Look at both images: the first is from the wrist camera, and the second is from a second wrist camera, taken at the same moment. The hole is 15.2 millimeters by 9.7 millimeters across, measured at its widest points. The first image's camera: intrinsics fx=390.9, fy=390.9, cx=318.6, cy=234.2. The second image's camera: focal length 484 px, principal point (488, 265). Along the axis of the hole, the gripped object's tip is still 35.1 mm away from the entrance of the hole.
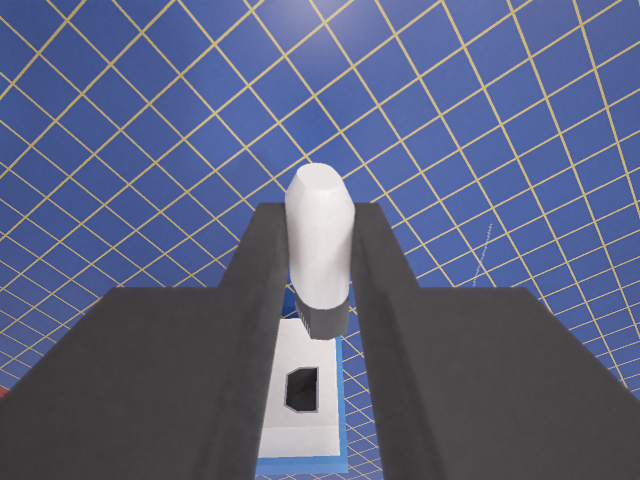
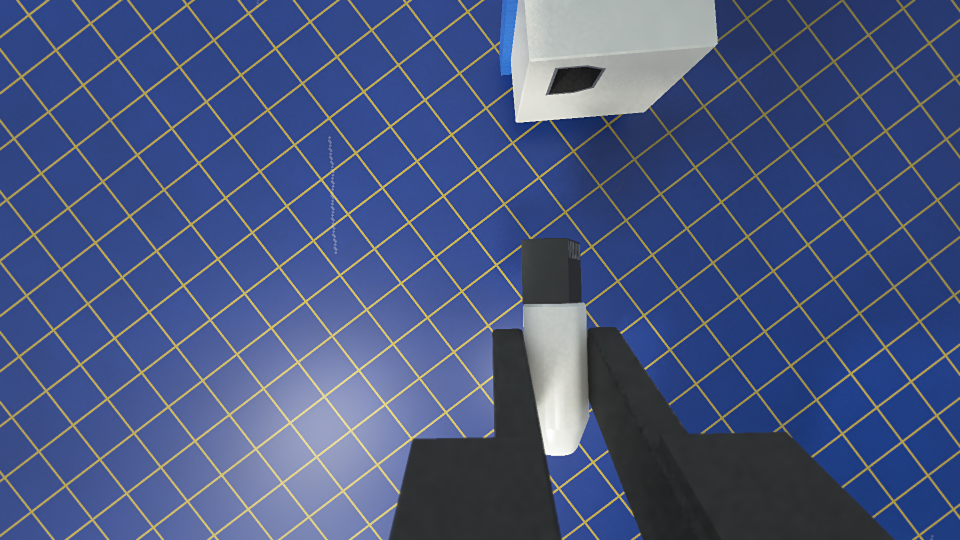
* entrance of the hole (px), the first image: (301, 388)
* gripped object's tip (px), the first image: (319, 318)
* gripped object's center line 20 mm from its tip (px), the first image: (319, 265)
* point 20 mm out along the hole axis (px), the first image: (295, 349)
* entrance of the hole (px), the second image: (574, 80)
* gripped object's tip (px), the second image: (553, 241)
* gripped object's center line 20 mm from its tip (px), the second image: (555, 333)
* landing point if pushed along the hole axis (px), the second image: (540, 80)
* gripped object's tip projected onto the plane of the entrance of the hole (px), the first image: (326, 393)
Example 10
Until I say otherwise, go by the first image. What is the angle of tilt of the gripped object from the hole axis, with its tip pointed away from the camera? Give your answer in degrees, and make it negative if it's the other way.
5
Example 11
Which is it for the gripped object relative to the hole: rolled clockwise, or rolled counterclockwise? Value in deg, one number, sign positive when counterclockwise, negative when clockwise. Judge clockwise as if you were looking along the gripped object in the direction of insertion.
25
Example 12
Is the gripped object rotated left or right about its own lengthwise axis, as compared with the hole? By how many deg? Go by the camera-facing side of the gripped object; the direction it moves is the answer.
25° right
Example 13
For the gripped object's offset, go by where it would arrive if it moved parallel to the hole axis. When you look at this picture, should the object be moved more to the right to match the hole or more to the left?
left
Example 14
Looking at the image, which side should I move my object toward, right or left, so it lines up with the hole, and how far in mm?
Left, 8 mm
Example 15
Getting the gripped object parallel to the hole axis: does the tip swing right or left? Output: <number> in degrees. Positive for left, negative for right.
-3
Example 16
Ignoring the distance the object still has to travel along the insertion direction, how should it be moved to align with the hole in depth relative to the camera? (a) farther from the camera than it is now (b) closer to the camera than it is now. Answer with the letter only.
a
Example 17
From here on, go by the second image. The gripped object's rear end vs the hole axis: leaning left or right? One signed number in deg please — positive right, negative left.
-3
